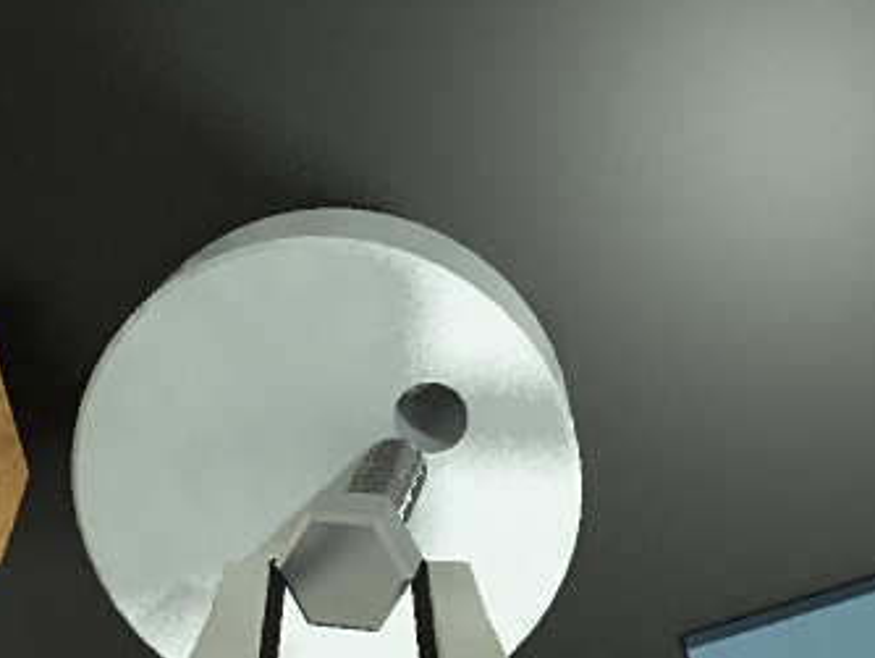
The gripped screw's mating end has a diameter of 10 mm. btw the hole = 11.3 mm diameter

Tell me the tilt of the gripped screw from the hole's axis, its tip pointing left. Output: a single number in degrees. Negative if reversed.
-7
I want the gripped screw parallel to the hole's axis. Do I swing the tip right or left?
Left
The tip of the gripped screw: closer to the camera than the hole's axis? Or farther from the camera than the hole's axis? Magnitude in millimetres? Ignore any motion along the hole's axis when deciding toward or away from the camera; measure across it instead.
8.0 mm farther
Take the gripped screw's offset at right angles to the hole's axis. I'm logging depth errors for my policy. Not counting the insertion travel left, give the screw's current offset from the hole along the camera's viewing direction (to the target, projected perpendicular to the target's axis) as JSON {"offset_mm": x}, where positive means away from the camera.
{"offset_mm": 8.0}
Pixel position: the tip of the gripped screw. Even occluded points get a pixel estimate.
(396, 466)
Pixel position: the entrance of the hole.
(430, 417)
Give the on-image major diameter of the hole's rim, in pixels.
75
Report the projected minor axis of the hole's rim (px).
71
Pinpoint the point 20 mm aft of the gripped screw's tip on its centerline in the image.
(370, 517)
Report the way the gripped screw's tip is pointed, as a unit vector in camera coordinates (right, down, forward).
[0.21, -0.20, 0.96]
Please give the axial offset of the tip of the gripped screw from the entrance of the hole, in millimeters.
1.6
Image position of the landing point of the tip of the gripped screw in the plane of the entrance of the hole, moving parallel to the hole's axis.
(396, 463)
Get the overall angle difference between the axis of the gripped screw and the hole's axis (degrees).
7
